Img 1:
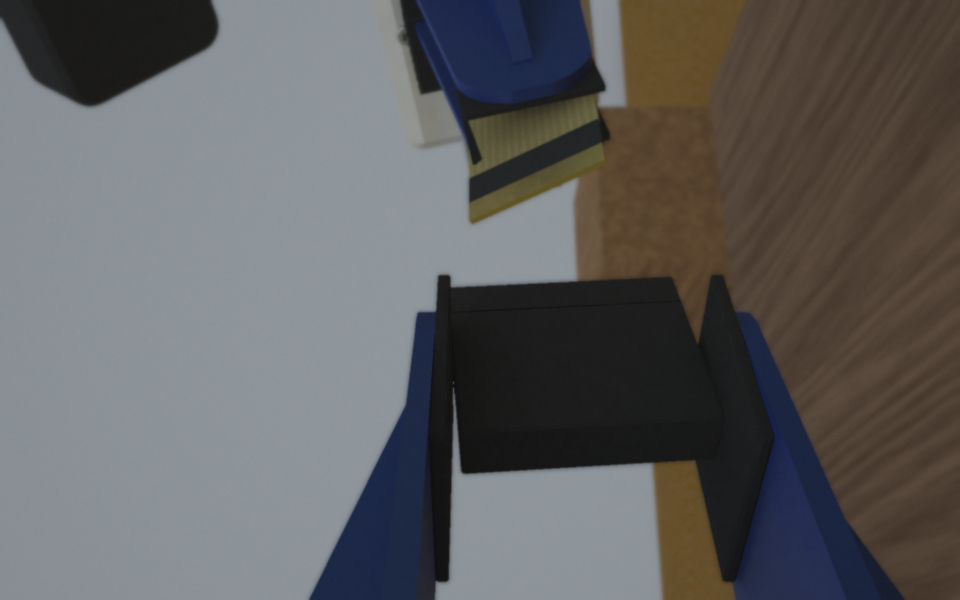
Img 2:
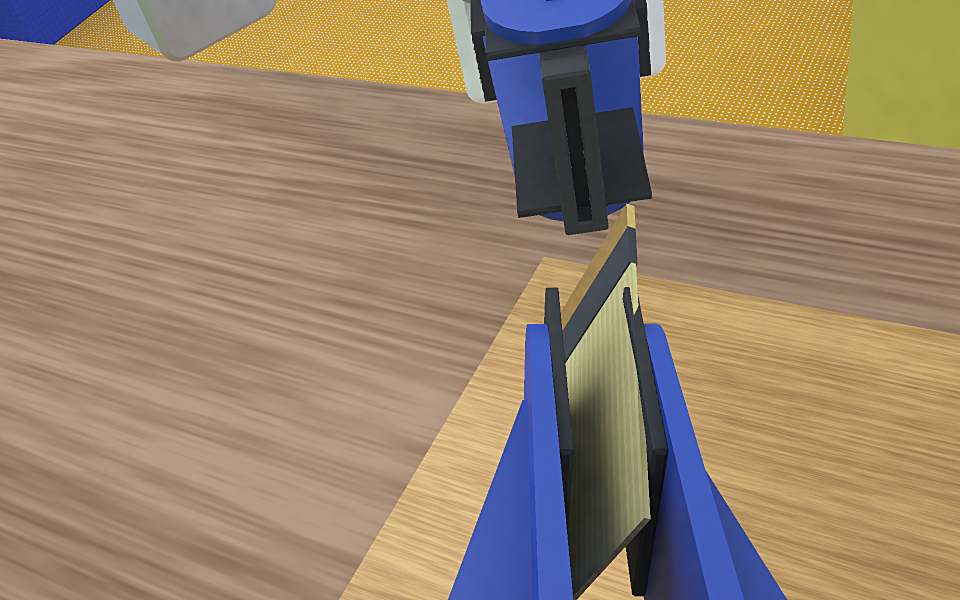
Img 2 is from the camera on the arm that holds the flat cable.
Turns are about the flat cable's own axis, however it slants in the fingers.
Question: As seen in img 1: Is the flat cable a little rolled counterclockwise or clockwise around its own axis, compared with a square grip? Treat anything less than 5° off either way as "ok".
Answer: Counterclockwise
